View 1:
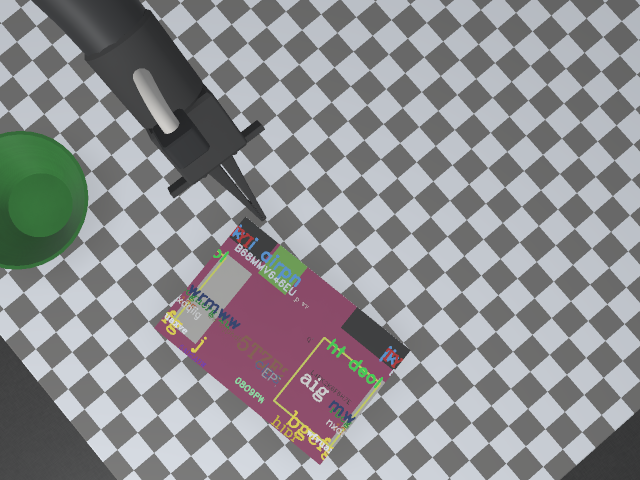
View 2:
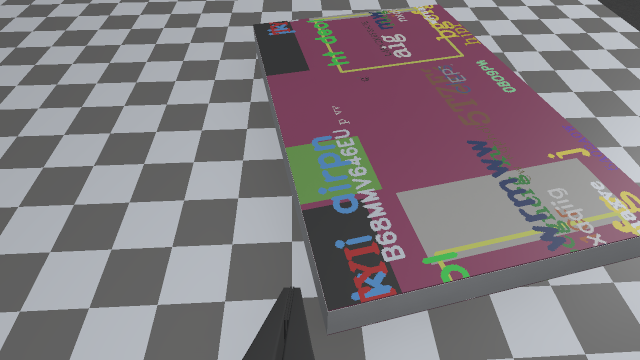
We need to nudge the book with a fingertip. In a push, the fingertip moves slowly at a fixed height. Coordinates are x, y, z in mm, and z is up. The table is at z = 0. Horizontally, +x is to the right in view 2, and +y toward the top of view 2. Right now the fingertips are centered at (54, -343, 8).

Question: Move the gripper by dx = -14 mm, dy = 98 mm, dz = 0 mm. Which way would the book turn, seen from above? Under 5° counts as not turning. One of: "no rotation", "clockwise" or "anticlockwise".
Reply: no rotation

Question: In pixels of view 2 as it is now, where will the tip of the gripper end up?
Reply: (275, 129)
